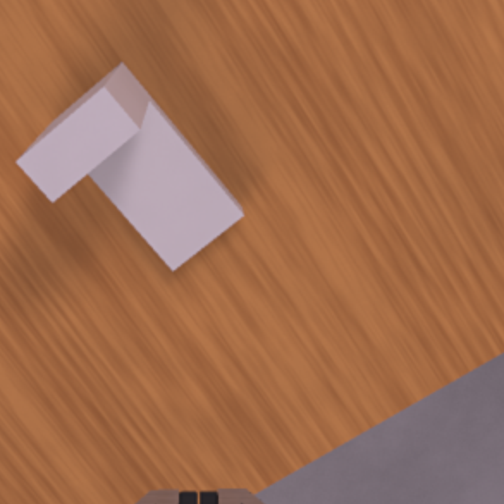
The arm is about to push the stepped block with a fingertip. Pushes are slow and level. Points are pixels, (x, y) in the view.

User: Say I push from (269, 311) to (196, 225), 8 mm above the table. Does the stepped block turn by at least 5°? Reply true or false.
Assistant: false
